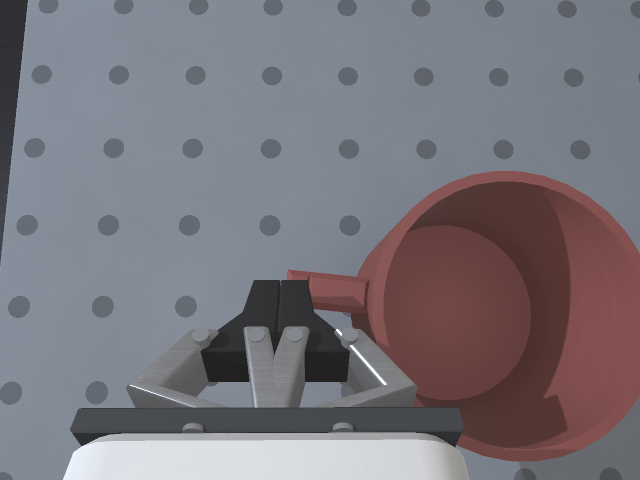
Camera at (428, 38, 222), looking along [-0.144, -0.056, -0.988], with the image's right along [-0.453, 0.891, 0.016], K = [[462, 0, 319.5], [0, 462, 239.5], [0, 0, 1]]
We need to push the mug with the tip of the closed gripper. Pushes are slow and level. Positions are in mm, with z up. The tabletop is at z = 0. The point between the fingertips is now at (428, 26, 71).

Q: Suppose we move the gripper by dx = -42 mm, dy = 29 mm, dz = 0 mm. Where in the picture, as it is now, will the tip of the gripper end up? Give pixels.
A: (418, 221)

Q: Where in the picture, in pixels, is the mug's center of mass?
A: (451, 308)

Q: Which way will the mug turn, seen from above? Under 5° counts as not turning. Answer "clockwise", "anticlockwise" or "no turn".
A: clockwise

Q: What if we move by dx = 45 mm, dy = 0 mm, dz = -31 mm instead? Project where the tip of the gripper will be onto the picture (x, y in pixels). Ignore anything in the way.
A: (231, 406)

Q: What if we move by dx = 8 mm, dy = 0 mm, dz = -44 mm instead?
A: (279, 317)

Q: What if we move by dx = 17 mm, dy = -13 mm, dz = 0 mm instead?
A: (220, 326)

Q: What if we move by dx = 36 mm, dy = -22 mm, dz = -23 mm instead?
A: (186, 358)
